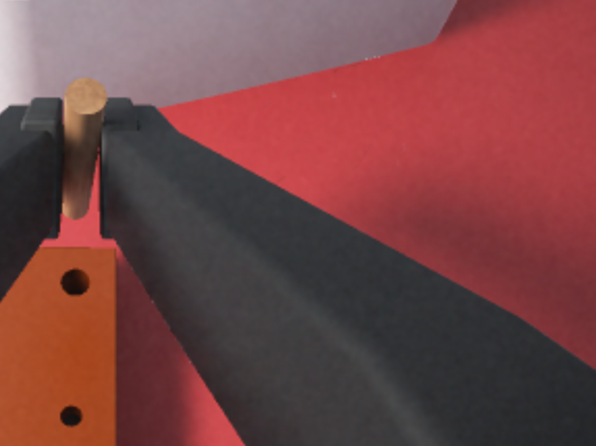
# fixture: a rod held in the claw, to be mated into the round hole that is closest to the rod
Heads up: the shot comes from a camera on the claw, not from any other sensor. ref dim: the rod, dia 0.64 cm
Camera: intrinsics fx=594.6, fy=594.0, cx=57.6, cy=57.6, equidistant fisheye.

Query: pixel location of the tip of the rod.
[75, 206]

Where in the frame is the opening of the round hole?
[75, 282]

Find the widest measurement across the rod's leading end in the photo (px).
28

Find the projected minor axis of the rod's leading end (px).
26

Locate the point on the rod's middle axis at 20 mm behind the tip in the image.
[78, 172]

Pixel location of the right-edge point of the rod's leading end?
[89, 206]

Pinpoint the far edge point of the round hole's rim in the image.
[75, 268]

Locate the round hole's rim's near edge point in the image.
[75, 295]

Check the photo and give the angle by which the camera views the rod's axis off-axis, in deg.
19

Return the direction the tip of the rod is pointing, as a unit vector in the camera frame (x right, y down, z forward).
[-0.01, 0.55, 0.83]

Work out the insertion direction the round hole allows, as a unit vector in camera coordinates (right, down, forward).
[0.03, 0.66, 0.75]

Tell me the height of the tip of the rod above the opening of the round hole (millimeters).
42.3

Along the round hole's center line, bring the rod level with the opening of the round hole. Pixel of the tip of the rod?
[76, 272]

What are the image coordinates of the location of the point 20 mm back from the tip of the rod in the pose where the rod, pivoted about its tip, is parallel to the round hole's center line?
[74, 160]

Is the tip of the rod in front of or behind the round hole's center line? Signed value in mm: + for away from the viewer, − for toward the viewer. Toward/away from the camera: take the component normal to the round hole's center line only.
3.1

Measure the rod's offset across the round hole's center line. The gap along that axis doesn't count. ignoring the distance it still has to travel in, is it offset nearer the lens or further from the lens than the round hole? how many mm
further from the lens, 3.1 mm

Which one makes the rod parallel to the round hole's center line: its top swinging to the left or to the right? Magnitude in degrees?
2° left

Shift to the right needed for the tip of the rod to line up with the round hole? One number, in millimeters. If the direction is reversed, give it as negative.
-0.4

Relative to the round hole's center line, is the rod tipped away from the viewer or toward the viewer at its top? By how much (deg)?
8° toward

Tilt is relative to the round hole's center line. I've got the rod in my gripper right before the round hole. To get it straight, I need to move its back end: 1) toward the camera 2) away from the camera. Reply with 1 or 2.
2
